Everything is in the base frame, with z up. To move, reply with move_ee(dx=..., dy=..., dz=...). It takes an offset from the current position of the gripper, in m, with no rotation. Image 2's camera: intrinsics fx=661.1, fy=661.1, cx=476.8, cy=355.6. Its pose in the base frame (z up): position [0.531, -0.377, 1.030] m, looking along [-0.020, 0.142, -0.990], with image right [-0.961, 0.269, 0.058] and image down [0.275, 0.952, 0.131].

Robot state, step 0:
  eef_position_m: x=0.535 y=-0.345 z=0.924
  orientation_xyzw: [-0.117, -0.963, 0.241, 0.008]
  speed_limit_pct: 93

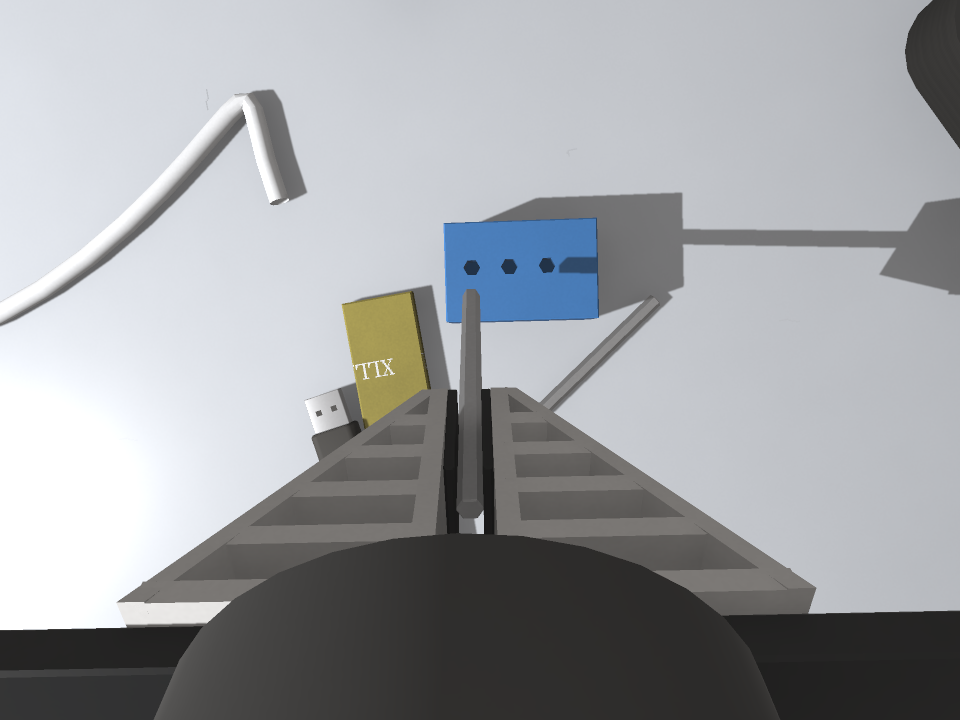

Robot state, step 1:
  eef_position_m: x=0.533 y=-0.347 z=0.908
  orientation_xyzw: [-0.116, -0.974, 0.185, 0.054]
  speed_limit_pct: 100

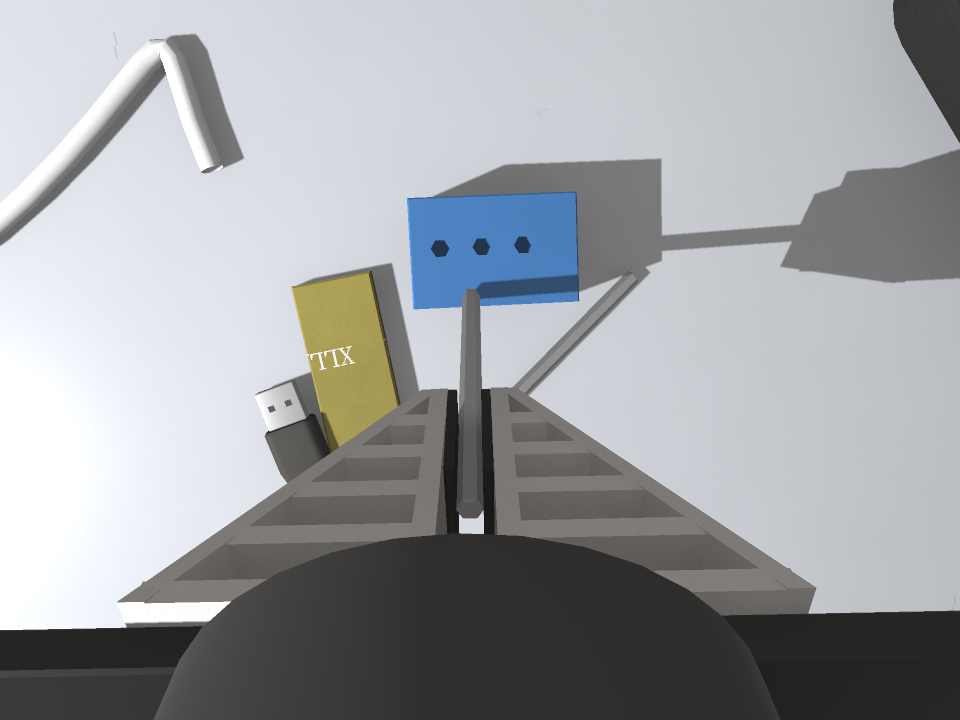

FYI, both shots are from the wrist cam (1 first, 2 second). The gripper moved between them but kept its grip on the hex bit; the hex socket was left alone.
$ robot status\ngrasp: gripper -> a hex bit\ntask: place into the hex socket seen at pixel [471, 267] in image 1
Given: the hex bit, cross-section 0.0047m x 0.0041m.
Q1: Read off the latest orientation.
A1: [-0.116, -0.974, 0.185, 0.054]
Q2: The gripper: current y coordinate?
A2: -0.347 m
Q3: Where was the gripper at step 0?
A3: x=0.535 y=-0.345 z=0.924
